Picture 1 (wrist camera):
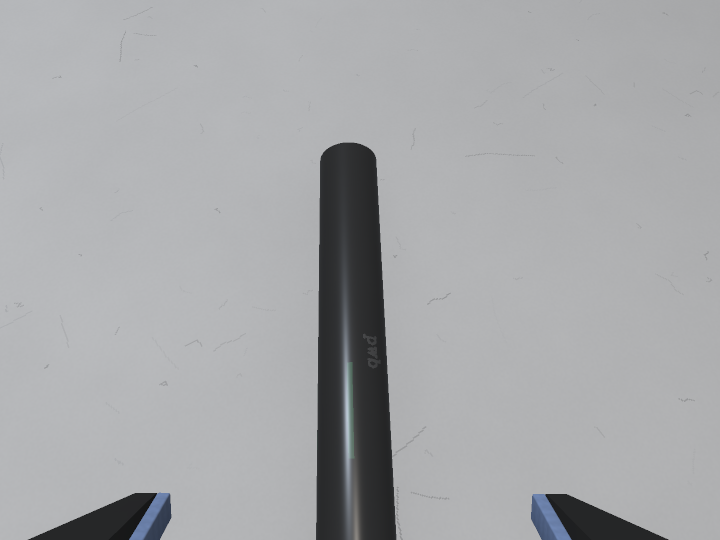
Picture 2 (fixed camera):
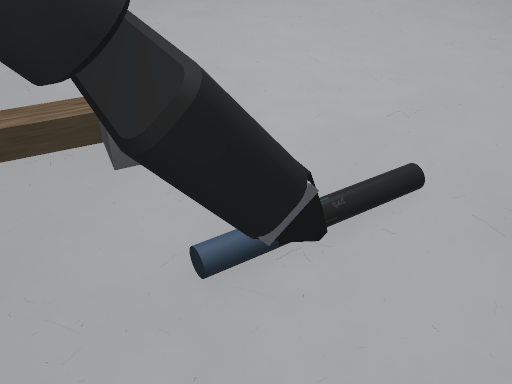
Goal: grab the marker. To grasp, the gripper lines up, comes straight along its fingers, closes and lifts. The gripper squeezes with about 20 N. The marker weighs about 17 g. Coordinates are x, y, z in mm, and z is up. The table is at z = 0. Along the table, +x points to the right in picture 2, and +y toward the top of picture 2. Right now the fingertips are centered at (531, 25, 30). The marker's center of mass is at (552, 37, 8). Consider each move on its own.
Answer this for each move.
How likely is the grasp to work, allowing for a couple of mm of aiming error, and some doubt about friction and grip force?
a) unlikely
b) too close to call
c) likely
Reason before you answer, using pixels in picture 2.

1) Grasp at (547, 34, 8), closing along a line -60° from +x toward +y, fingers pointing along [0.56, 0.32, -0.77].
Open fingertips: (276, 188) and (344, 252)
Their height above the table: 8 mm
Way in: clear.
The fingers overlap it by 12 mm from their tips.
Width at the pads: 15 mm
Once gripped, the pads press on it head-on.
Weight: about 17 g
Center of mass: (317, 214)
The pads can hold that.
Answer: c

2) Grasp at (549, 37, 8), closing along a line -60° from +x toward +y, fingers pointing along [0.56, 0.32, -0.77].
Open fingertips: (280, 185) and (348, 248)
Their height above the table: 8 mm
Way in: clear.
The fingers overlap it by 12 mm from their tips.
Width at the pads: 15 mm
Once gripped, the pads press on it head-on.
Weight: about 17 g
Center of mass: (317, 214)
The pads can hold that.
Answer: c

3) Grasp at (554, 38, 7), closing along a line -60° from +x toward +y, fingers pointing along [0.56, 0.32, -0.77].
Open fingertips: (289, 185) and (358, 248)
Their height above the table: 7 mm
Way in: clear.
The fingers overlap it by 13 mm from their tips.
Width at the pads: 15 mm
Once gripped, the pads press on it head-on.
Weight: about 17 g
Center of mass: (317, 214)
The pads can hold that.
Answer: c
